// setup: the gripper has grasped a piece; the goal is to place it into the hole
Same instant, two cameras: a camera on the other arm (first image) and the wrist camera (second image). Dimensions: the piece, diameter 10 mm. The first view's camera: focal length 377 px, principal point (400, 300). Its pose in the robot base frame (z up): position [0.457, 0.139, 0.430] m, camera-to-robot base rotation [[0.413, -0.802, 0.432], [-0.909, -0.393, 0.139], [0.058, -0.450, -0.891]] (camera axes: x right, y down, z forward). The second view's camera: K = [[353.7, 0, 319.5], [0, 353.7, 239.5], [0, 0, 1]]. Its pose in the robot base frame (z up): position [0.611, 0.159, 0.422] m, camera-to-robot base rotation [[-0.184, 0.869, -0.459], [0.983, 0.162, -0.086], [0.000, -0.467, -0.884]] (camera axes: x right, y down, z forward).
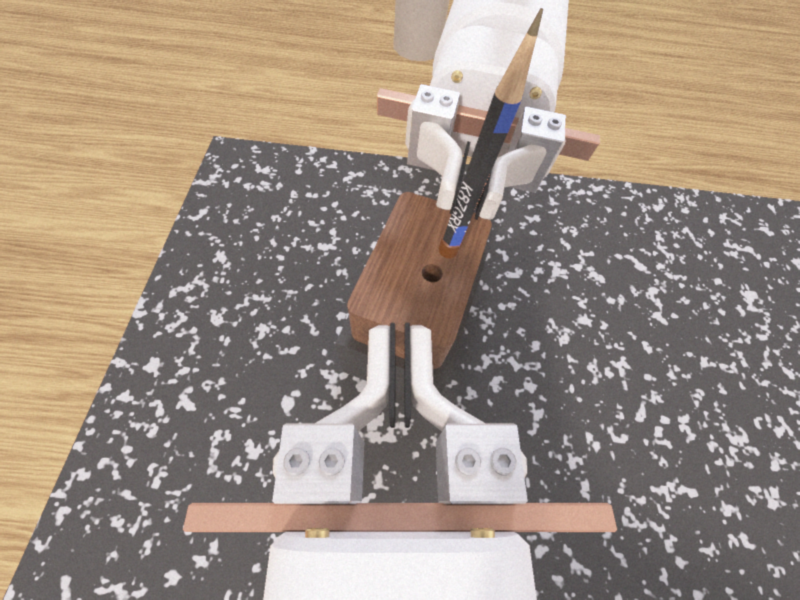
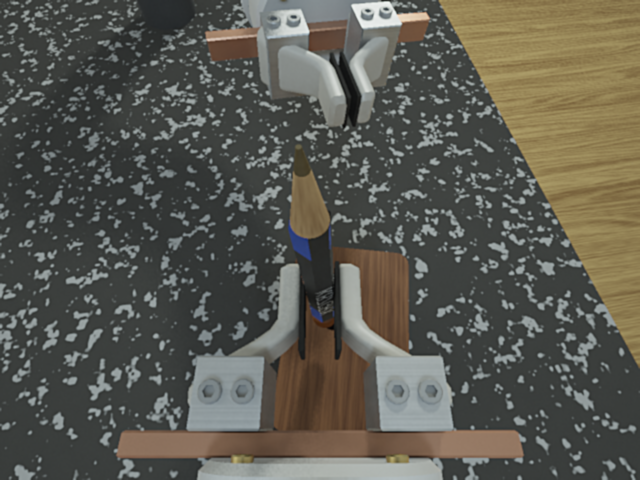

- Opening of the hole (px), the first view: (432, 273)
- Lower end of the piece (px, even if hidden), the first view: (447, 251)
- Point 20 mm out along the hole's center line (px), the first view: (437, 252)
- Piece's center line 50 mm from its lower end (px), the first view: (476, 177)
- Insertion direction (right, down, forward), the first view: [-0.06, 0.45, 0.89]
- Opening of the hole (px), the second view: (334, 318)
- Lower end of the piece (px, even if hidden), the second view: (324, 316)
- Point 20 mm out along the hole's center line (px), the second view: (335, 305)
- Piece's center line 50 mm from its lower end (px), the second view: (318, 276)
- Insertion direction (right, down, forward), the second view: [0.00, 0.47, 0.88]
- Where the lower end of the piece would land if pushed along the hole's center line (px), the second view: (324, 326)
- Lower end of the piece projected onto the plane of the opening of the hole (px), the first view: (442, 269)

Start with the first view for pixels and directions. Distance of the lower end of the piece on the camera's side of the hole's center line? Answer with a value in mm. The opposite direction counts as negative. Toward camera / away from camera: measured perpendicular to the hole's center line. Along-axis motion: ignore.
-4

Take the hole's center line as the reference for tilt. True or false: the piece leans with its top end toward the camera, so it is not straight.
False

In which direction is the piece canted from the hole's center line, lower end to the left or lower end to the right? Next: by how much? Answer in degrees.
Left, 3°

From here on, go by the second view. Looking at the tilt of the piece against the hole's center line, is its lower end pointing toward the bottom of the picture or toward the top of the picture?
Up

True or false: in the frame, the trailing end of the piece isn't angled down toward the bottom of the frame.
False
